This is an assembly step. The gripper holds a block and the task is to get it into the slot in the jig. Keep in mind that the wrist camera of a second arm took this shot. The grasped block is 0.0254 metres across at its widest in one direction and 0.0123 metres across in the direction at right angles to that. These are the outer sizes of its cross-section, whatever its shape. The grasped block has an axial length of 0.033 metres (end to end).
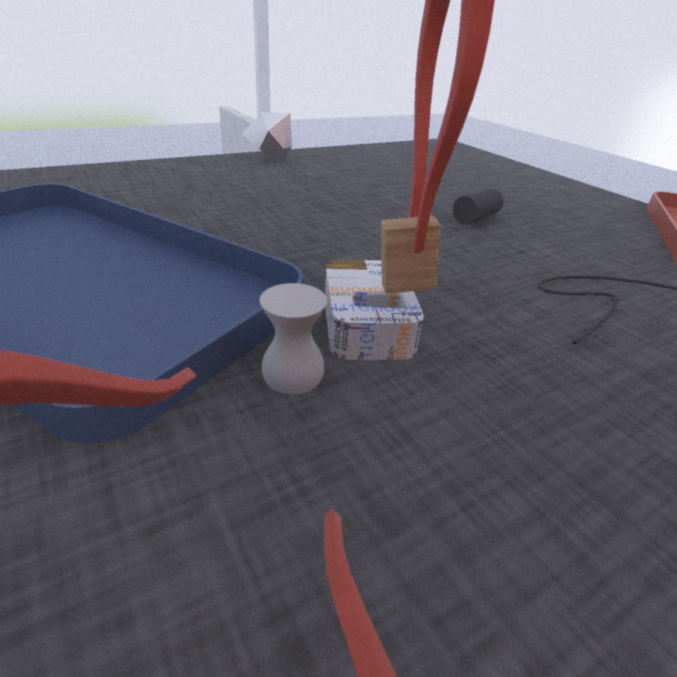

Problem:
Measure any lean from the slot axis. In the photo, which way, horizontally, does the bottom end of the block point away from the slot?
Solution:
Right

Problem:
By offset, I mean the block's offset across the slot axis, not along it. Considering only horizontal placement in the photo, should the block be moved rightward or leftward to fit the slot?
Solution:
It should be moved leftward.

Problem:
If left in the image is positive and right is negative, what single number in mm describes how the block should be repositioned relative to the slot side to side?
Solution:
+13 mm

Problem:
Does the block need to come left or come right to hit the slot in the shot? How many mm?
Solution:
Left, 13 mm
